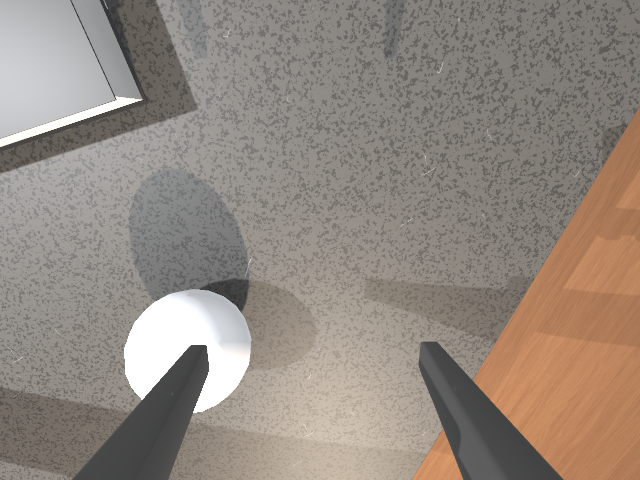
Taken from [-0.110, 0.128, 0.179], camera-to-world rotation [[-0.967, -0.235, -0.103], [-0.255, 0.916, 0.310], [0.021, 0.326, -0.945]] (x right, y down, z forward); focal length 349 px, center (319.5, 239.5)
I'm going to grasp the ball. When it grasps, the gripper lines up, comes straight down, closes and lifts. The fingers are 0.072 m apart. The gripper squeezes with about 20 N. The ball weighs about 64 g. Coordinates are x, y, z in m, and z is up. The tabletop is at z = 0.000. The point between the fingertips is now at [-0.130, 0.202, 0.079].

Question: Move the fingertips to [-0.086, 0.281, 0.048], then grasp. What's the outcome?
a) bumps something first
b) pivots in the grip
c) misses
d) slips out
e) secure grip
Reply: c

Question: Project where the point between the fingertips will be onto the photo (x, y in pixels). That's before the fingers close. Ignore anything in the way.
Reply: [186, 429]

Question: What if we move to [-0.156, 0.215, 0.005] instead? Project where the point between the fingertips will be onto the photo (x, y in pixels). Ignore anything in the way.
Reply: [353, 299]

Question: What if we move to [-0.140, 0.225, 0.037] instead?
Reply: [322, 342]
